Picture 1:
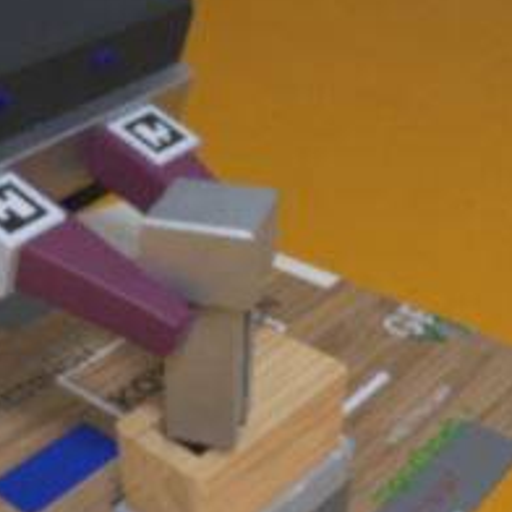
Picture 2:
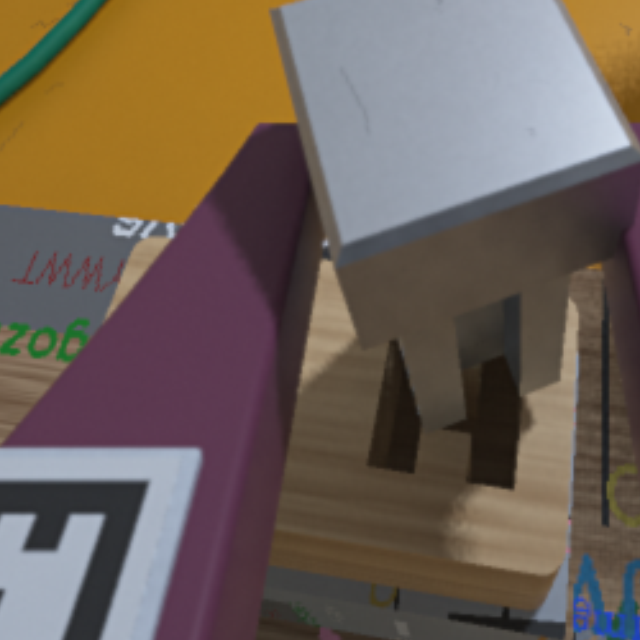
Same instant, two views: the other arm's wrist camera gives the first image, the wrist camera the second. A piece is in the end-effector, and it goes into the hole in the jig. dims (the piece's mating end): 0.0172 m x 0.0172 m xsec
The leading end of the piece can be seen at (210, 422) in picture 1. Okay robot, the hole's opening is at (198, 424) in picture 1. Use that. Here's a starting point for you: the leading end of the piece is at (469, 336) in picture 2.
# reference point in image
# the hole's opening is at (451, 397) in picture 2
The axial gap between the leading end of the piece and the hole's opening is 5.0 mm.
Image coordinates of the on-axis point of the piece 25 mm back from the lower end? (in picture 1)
(210, 338)
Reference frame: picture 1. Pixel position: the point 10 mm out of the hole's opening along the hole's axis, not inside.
(197, 394)
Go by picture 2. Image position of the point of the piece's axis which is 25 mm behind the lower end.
(461, 252)
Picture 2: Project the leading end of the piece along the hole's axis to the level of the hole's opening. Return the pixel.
(469, 350)
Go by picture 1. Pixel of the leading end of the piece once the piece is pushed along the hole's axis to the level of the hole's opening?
(210, 437)
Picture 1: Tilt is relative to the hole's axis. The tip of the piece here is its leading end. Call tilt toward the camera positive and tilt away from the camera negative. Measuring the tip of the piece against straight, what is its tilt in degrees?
+2°
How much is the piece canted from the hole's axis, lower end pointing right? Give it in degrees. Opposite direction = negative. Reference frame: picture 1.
-2
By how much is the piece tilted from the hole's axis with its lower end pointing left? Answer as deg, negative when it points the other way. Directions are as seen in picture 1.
2
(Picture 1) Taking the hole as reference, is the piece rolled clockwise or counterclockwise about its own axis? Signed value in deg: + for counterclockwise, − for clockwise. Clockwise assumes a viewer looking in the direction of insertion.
27
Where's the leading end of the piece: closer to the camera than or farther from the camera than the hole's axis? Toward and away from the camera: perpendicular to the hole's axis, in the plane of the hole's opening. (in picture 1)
Closer
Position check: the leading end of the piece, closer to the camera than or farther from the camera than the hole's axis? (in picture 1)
Closer
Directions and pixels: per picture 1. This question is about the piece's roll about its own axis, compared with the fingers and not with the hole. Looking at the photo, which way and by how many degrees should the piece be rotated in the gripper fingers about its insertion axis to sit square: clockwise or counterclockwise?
clockwise, 19°
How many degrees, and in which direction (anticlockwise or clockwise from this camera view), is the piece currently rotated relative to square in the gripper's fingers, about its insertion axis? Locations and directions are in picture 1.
19°, anticlockwise
